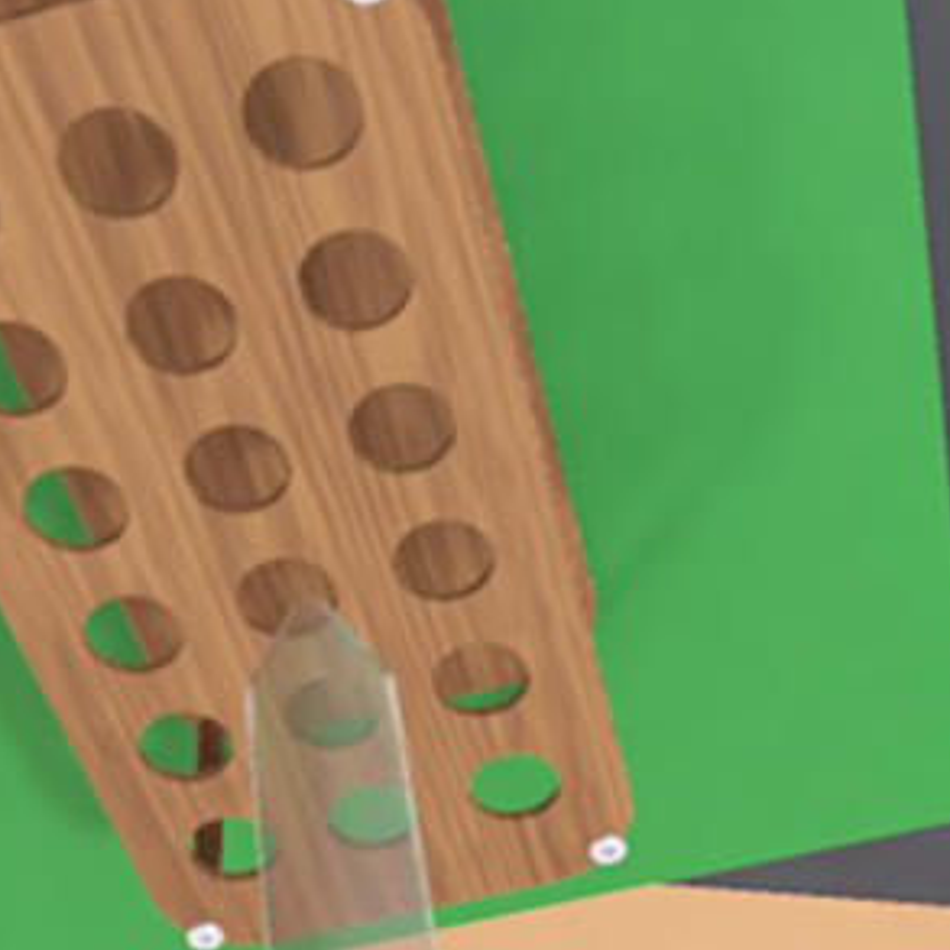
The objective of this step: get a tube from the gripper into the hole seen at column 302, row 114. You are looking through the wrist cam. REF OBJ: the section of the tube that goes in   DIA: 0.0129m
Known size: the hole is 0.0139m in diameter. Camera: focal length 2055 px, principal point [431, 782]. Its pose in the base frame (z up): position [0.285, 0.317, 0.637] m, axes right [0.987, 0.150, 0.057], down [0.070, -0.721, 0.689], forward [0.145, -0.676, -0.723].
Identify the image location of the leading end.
[309, 610]
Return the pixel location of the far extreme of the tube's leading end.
[310, 623]
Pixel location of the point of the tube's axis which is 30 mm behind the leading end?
[340, 855]
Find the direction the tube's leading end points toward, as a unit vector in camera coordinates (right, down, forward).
[-0.12, -0.71, 0.69]
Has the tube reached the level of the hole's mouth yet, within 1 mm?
no
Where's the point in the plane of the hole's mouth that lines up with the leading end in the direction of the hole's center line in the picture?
[300, 208]
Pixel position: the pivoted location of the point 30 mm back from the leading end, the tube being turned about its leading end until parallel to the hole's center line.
[315, 847]
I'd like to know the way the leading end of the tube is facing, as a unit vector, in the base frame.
[-0.07, 0.03, -1.00]
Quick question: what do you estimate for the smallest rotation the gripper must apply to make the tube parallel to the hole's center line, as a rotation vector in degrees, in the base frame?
[-2, -4, 0]
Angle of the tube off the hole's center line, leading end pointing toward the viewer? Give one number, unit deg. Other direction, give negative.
2.0
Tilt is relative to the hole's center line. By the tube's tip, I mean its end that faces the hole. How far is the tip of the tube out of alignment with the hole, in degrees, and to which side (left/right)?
3.8 degrees, left
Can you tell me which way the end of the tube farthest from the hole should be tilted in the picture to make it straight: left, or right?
Left
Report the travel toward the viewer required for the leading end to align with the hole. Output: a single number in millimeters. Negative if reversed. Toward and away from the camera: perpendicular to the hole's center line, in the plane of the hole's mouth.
12
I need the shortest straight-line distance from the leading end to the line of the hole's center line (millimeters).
12 mm
